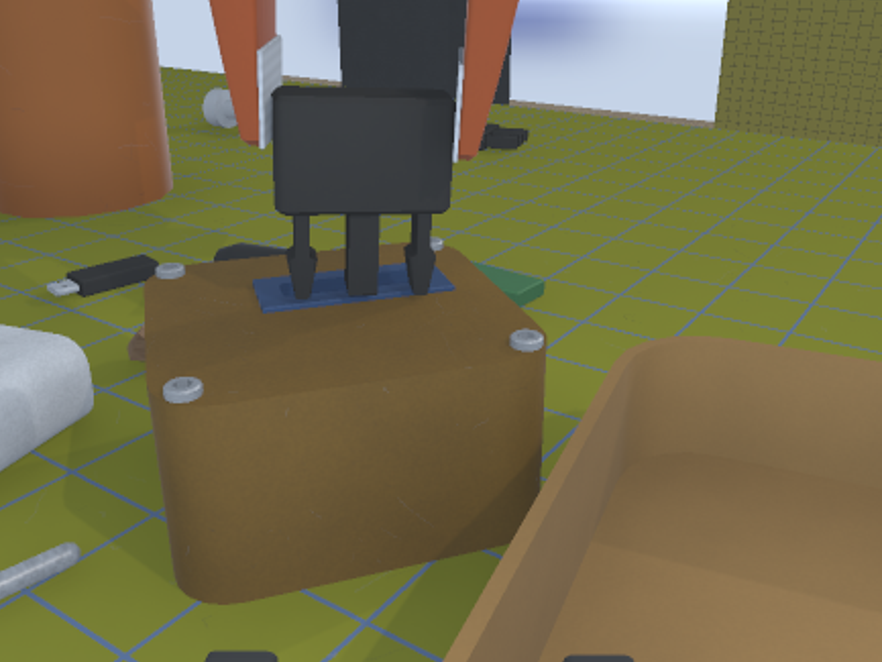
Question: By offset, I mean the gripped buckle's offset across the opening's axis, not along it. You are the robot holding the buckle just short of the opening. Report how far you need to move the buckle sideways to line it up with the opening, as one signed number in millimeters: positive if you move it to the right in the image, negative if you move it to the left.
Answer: -1.5 mm
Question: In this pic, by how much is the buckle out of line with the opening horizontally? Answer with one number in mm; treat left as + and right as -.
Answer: -1.5 mm
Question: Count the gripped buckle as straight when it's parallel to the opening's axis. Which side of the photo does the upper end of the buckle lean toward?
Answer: The right.
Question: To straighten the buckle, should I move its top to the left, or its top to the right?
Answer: Top to the left
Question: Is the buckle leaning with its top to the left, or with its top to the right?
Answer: Top to the right
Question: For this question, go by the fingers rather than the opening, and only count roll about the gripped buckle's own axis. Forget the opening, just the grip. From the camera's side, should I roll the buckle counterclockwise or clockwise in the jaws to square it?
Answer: clockwise
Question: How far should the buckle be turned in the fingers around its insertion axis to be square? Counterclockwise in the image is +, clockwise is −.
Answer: -13°
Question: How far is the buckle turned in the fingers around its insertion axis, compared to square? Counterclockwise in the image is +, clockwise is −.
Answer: 13°
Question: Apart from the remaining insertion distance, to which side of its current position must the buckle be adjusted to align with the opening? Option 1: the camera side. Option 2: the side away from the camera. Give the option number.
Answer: 2
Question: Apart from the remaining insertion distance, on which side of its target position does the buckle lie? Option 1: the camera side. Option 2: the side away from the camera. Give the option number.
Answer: 1
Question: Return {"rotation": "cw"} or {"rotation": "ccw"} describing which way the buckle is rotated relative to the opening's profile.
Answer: {"rotation": "cw"}
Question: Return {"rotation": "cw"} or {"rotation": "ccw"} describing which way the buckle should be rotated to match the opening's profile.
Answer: {"rotation": "ccw"}
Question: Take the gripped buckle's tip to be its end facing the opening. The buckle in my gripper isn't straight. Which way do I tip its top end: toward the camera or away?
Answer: Away from the camera.
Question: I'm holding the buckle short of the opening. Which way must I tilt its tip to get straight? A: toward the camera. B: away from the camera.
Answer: A
